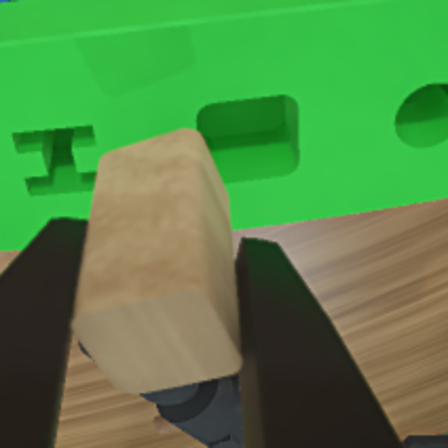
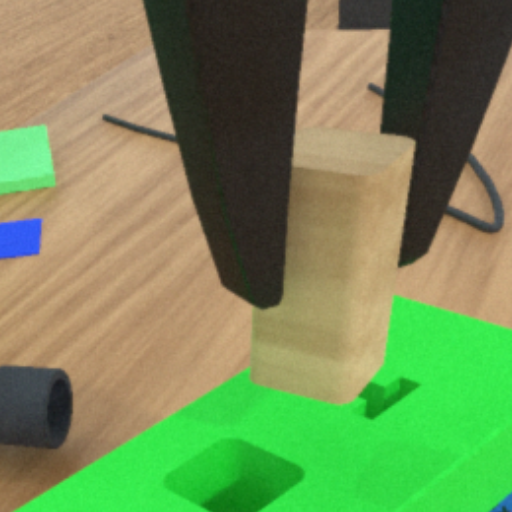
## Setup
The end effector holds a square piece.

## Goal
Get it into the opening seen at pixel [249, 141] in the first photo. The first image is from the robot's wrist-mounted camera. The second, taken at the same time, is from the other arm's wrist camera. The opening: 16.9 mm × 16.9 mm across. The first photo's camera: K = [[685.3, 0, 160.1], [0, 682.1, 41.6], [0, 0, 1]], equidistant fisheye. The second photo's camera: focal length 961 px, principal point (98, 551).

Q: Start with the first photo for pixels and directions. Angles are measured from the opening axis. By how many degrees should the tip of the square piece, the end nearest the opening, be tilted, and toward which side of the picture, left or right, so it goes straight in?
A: 3° to the left
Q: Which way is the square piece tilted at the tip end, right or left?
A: Right
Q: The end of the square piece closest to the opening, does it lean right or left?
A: It leans right.
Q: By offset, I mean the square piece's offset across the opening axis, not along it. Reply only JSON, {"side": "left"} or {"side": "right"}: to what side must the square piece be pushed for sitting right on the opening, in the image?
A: {"side": "right"}
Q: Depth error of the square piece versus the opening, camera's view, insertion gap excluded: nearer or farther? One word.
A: nearer
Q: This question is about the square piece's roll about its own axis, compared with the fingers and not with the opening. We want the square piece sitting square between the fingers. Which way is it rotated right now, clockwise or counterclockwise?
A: Right now it's rotated counterclockwise, by 29°.
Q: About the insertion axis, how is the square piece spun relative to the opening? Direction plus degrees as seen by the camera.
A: CCW 15°
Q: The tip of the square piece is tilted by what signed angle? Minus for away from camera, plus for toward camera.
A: -2°
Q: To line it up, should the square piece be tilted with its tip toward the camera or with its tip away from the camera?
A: Tilt it 2° with its tip toward the camera.
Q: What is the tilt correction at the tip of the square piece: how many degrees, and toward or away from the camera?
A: 2° toward the camera
